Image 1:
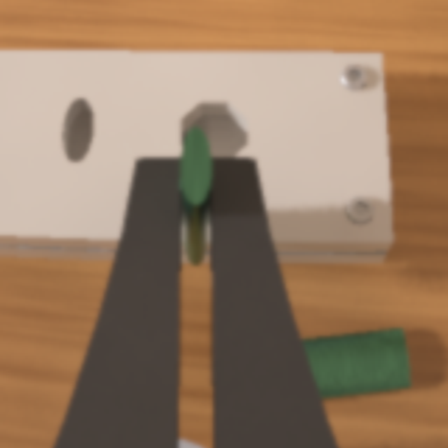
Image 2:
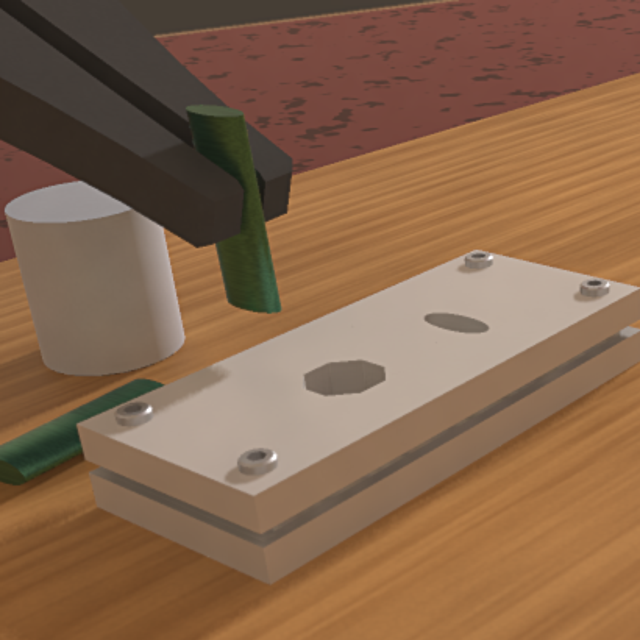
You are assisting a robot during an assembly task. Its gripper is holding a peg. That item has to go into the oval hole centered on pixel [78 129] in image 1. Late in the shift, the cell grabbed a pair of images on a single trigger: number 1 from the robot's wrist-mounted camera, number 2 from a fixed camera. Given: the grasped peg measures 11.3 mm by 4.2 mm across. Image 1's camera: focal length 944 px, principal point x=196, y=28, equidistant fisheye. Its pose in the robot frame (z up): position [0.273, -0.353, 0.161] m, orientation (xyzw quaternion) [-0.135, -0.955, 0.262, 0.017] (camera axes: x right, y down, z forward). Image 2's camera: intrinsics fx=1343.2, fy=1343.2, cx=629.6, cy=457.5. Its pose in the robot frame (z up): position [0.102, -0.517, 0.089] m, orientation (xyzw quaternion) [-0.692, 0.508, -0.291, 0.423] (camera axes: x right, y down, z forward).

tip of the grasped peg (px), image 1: x=196, y=233
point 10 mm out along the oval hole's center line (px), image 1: x=69, y=105
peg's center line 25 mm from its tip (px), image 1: x=195, y=178
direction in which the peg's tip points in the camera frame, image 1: [0.00, 0.50, 0.86]
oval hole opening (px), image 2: x=456, y=322
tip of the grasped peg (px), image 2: x=254, y=304
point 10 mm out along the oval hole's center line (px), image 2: x=450, y=263
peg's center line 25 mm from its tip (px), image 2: x=221, y=144
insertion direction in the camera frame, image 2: [0.03, 0.88, 0.47]
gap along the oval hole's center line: 6.2 mm
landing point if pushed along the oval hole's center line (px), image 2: x=260, y=341
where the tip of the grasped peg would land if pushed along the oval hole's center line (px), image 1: x=197, y=244

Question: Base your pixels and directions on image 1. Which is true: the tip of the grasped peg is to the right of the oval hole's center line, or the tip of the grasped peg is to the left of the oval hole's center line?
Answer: right

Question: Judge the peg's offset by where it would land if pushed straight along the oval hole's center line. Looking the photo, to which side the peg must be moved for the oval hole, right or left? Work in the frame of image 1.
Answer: Left

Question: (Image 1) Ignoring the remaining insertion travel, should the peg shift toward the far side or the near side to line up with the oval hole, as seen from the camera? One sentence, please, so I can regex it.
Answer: It should shift toward the far side.

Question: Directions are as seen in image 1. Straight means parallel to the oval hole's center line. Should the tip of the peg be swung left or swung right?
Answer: It should be swung right.

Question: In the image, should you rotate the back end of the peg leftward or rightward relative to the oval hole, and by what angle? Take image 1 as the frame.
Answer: Leftward, 2.1°

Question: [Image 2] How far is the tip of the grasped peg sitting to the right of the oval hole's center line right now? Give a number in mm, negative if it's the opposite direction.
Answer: -30.3

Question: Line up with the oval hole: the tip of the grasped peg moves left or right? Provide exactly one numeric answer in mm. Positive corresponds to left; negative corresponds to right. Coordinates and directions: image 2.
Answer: -30.3
